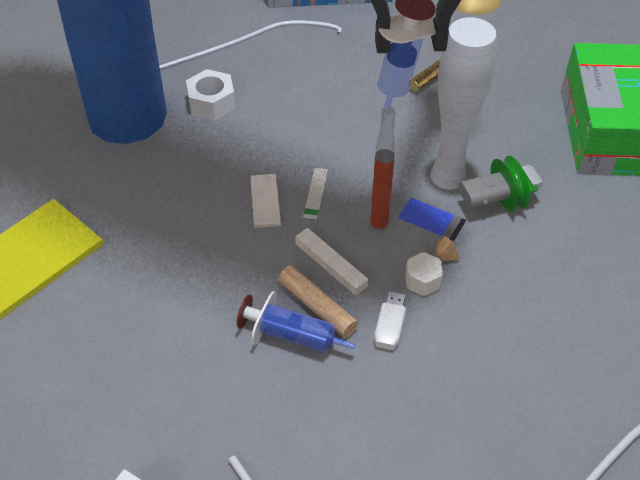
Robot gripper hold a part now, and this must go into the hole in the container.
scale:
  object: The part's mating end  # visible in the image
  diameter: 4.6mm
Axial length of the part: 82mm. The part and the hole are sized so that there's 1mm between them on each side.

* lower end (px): x=386, y=107
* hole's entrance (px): x=388, y=110
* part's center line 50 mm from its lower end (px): x=403, y=48
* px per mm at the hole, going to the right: 1.5
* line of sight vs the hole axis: 47 deg
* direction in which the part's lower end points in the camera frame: [-0.15, 0.63, 0.76]
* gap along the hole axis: 0.4 mm
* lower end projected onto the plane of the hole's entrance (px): x=386, y=107
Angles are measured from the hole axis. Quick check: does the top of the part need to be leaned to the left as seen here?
Yes.
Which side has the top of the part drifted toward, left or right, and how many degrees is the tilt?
Right, 9°
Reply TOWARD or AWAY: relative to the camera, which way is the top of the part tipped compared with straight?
AWAY
